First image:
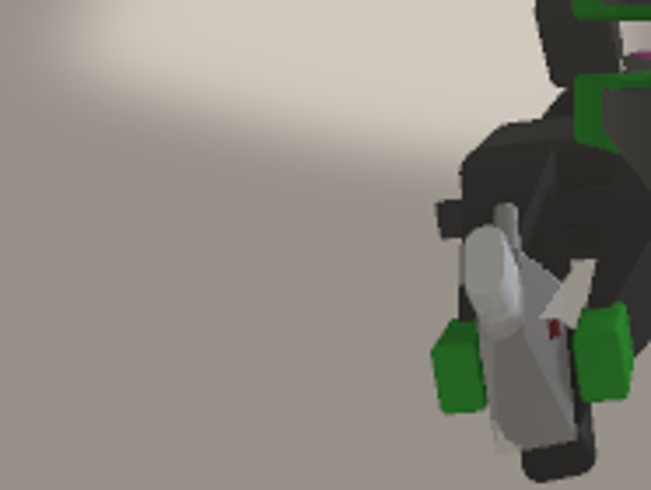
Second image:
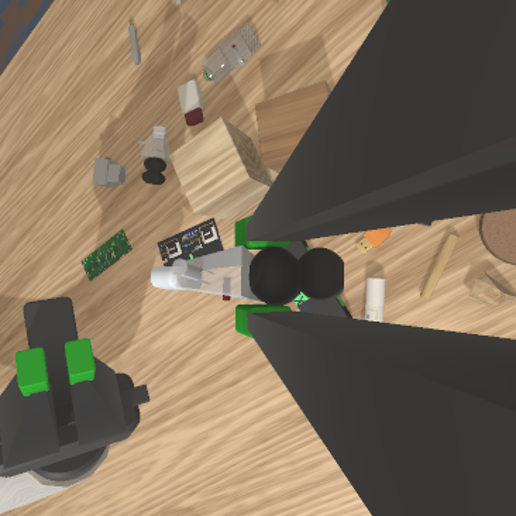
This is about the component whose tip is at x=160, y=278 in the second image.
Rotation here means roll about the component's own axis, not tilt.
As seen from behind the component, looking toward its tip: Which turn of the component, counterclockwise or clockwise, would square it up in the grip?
counterclockwise
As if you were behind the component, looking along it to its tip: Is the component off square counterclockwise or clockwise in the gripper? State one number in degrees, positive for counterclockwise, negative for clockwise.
-7.2
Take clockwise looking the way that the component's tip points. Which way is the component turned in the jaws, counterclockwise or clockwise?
clockwise
